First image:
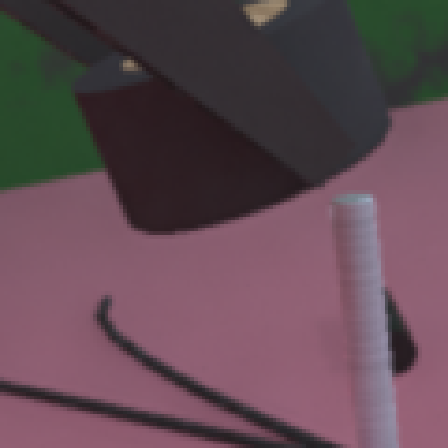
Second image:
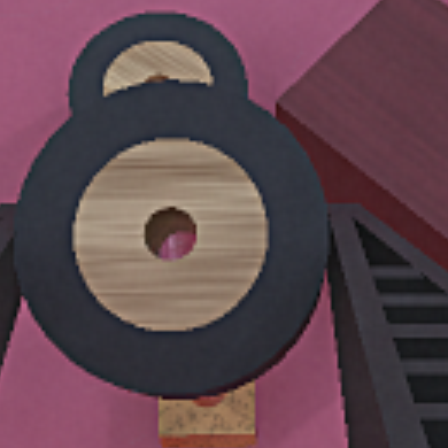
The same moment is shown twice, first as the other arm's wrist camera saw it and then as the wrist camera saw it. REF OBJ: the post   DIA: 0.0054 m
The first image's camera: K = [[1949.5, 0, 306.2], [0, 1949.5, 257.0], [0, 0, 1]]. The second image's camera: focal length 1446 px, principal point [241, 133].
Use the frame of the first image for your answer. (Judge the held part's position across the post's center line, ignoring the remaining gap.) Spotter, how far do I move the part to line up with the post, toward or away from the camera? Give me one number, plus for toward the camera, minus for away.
-4.6 mm
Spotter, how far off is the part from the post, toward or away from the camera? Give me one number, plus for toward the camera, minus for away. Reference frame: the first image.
+4.6 mm
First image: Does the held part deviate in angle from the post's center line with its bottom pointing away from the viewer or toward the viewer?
Away
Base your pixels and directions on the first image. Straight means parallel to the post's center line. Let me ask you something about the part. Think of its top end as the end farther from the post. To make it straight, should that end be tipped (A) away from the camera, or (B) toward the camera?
A
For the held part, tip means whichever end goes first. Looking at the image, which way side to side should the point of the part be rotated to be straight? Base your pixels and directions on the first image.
Left
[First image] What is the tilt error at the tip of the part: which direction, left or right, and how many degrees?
Right, 15°
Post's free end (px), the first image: [351, 198]
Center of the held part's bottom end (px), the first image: [261, 176]
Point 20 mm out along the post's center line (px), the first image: [334, 33]
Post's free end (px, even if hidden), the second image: [182, 185]
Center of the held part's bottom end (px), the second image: [183, 255]
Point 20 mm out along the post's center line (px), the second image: [172, 108]
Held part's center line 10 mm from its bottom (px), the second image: [176, 244]
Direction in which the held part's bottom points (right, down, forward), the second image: [0.04, 0.21, 0.98]
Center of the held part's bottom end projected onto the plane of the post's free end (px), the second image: [185, 270]
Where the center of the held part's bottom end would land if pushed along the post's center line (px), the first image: [265, 214]
